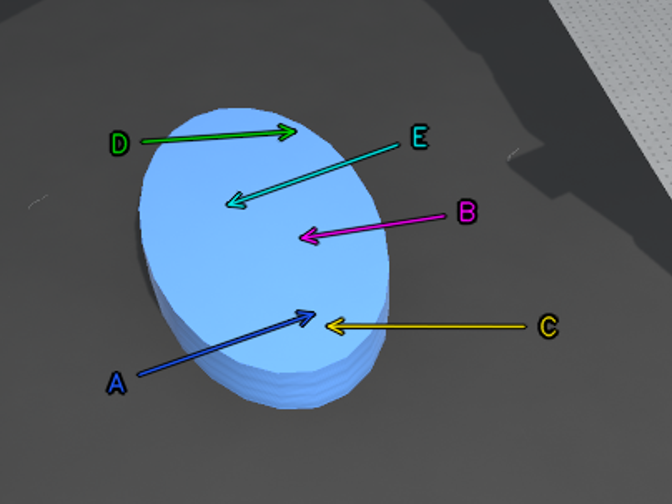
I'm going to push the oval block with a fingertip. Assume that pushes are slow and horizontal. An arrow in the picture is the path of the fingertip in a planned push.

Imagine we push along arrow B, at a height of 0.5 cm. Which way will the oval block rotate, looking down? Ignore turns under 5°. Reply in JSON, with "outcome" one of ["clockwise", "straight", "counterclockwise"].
{"outcome": "straight"}
